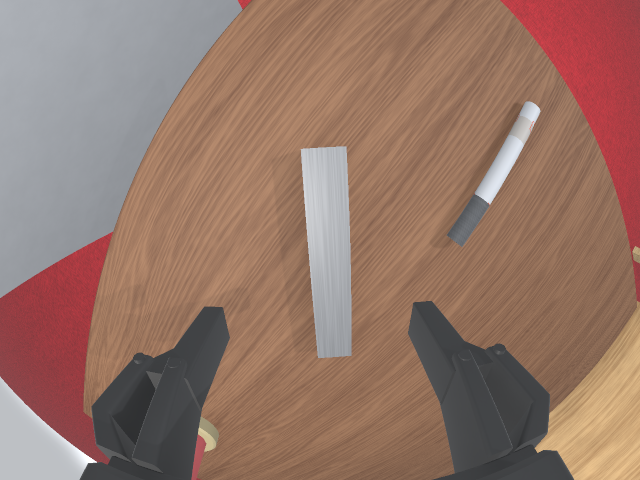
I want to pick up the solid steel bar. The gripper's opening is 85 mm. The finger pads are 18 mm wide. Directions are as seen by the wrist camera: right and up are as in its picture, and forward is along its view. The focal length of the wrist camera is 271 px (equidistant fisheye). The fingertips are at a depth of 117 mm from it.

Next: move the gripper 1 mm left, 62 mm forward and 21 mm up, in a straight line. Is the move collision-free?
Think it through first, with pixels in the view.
Path of the gripper's tip: (318, 324) to (317, 265)
Height above the table: 94 mm to 29 mm
Nothing is in the way.
Answer: Yes
